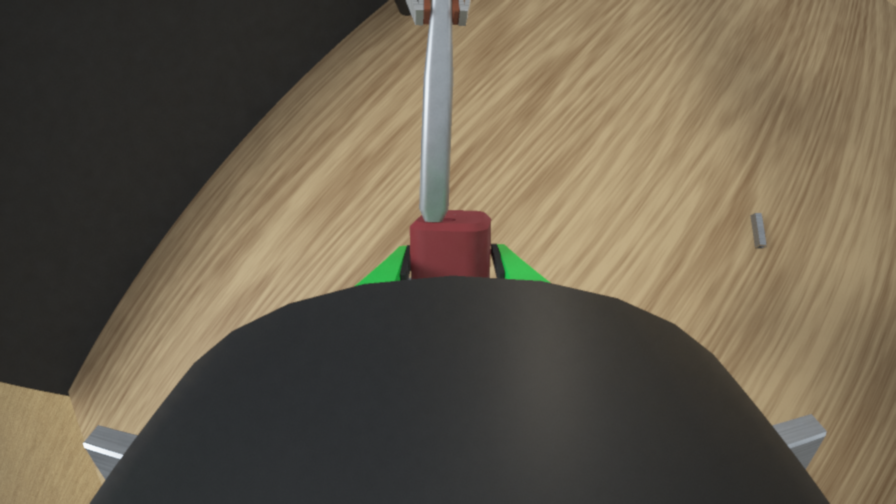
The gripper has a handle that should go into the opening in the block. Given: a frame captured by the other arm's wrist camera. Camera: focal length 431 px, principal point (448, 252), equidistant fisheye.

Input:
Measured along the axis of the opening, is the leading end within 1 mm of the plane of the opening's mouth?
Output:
yes
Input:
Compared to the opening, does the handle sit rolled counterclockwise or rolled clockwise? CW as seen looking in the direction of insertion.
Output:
counterclockwise
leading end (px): (433, 221)
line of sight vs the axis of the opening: 79°
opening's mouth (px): (440, 219)
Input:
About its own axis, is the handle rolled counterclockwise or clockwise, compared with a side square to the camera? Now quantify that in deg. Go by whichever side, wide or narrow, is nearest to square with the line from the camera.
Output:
counterclockwise, 3°
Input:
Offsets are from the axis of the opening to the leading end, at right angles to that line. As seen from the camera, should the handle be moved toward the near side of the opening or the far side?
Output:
far
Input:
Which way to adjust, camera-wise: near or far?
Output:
Far.
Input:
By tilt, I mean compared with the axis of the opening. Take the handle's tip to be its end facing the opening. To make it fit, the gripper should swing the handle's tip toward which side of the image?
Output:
Right
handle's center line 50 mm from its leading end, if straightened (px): (432, 64)
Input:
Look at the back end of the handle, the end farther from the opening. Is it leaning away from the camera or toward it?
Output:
Away
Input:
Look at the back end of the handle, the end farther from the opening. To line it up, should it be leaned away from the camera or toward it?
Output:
Toward it
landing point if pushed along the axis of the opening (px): (433, 222)
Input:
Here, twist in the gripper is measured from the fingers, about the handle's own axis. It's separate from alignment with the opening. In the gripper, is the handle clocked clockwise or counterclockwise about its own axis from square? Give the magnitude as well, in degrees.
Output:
0°
